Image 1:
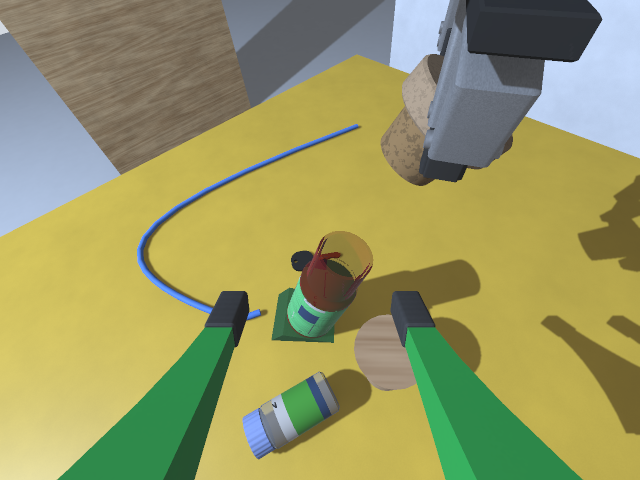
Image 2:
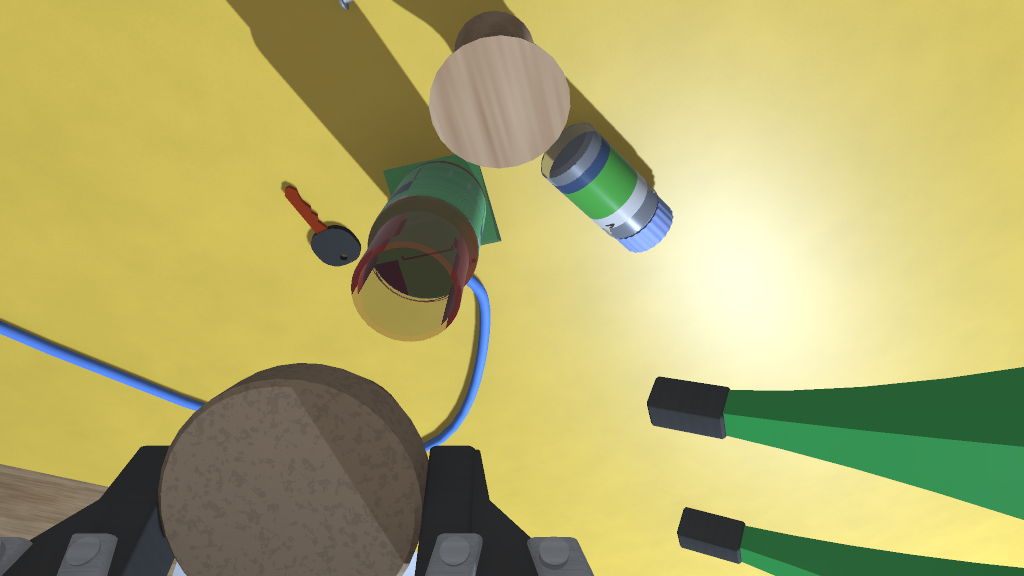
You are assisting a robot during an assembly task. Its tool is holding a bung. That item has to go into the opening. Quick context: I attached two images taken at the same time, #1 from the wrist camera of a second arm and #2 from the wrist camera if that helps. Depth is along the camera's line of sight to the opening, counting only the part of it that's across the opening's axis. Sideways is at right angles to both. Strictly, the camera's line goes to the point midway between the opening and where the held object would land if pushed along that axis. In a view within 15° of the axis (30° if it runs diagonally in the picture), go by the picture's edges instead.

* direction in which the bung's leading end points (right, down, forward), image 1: [-0.49, 0.45, 0.74]
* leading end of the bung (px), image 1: (406, 158)
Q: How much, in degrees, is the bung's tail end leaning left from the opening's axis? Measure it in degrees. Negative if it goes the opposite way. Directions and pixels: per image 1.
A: -16
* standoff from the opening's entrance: 78.3 mm
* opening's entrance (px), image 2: (406, 293)
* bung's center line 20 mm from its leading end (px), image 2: (312, 477)
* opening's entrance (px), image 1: (346, 254)
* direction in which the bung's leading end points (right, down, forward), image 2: [0.02, -0.14, 0.99]
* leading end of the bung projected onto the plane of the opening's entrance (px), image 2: (405, 288)
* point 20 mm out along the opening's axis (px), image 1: (356, 235)
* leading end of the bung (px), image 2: (344, 437)
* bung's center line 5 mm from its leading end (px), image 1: (415, 150)
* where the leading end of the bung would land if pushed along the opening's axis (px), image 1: (348, 254)
